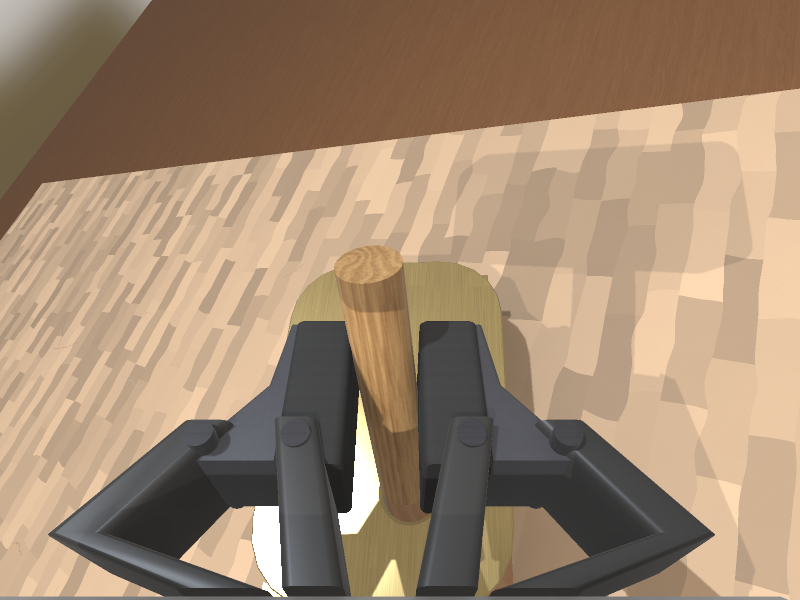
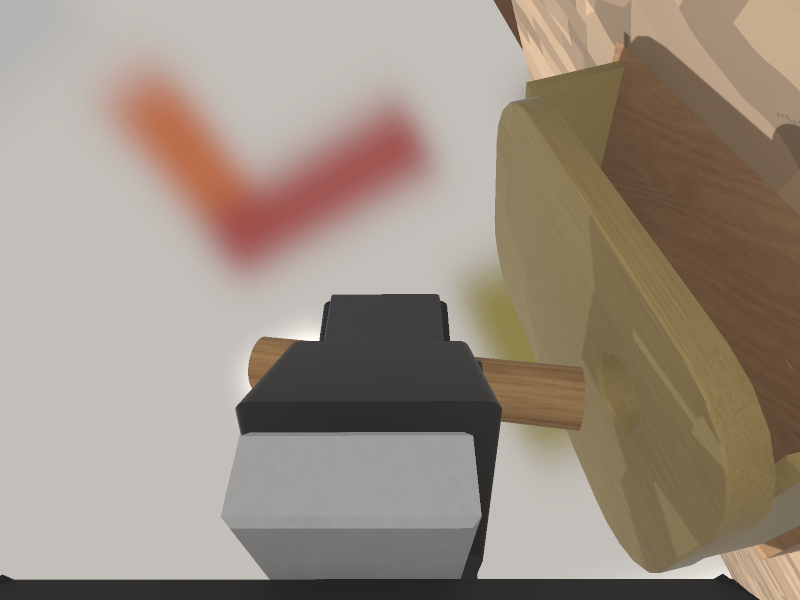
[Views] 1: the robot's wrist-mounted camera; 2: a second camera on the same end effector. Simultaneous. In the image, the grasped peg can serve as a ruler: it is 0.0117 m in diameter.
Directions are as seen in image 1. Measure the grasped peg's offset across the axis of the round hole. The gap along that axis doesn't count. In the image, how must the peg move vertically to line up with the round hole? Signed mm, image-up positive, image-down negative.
-1 mm
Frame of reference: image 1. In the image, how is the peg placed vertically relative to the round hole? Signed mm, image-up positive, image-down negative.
+1 mm
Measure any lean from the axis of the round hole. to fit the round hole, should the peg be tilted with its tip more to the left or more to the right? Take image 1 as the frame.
right
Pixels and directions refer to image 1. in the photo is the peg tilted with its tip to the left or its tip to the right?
left
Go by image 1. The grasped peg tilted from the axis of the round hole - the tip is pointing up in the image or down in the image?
Down
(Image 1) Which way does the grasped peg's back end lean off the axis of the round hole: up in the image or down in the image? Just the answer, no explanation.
Up
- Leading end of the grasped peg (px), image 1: [404, 483]
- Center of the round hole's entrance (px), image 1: [409, 491]
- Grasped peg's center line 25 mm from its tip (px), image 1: [393, 415]
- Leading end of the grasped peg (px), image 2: [579, 398]
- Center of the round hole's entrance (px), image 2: [616, 391]
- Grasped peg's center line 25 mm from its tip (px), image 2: [444, 384]
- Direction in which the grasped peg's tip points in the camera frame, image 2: [0.98, 0.07, -0.20]
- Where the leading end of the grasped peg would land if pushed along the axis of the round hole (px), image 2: [613, 390]
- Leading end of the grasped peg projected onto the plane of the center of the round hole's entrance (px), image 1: [407, 488]
